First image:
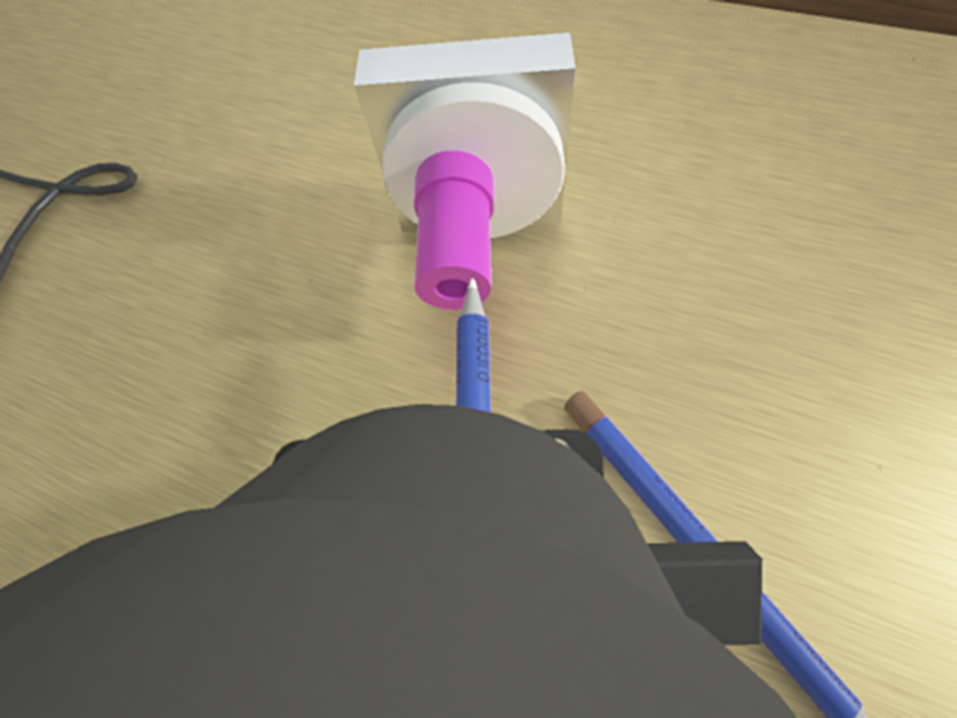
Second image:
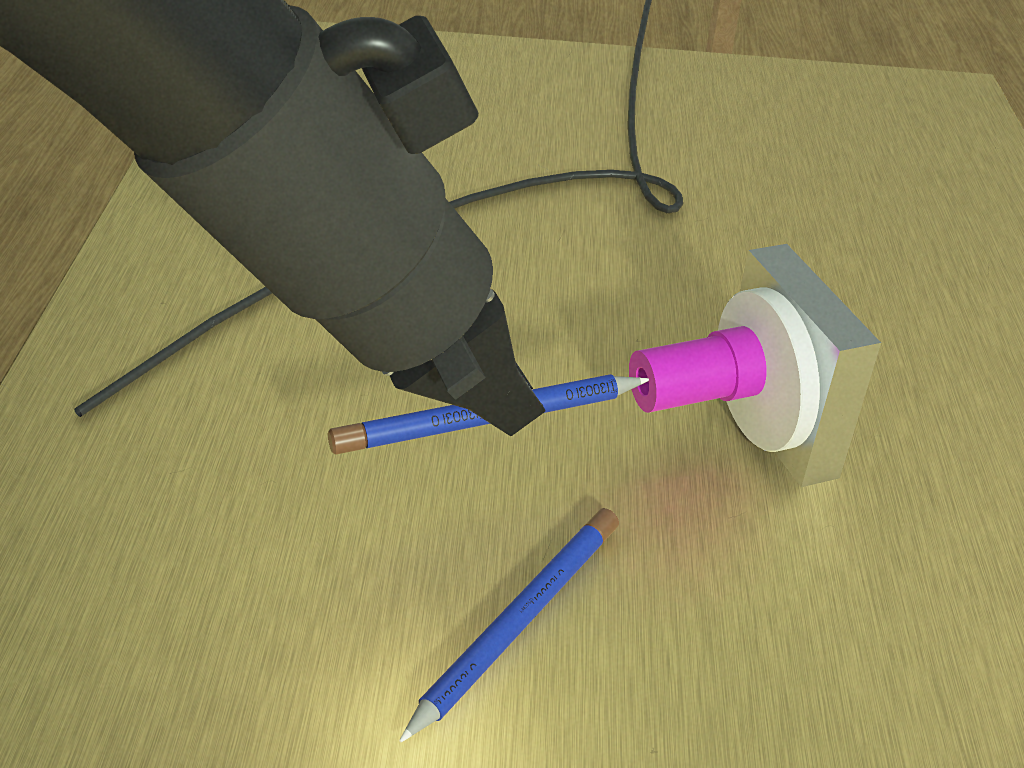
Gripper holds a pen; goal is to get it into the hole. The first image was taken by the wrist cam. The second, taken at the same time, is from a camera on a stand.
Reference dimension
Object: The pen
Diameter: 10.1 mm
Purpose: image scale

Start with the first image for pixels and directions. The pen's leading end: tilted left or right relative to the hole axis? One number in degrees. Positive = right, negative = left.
0

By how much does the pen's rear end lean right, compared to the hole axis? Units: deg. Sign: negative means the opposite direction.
0

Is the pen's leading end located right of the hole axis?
yes

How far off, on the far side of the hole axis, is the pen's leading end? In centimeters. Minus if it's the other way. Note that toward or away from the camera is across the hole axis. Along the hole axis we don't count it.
-0.82

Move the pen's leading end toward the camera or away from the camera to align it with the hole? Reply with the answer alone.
away
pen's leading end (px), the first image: (472, 280)
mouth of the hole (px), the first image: (453, 289)
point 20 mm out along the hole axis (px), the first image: (452, 341)
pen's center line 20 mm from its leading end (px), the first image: (472, 333)
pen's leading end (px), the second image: (648, 379)
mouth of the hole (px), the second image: (642, 381)
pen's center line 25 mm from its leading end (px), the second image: (591, 390)
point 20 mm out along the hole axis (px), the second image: (598, 390)
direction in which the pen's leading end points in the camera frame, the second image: [0.94, -0.18, 0.31]
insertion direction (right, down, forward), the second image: [0.94, -0.18, 0.31]
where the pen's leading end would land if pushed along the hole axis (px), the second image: (652, 378)
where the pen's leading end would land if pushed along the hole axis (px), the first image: (472, 275)
